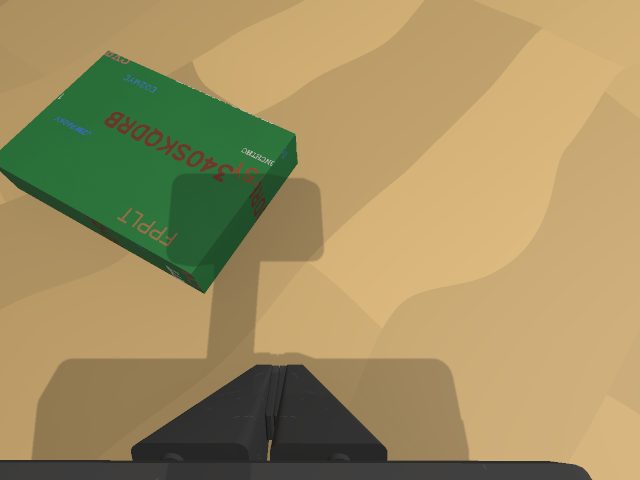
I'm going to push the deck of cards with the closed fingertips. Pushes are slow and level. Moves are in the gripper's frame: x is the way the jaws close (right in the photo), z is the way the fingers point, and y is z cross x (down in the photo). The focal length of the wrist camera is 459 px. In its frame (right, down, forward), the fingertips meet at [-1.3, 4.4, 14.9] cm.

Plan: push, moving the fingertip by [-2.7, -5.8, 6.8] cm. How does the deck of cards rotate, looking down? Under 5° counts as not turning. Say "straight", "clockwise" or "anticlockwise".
anticlockwise
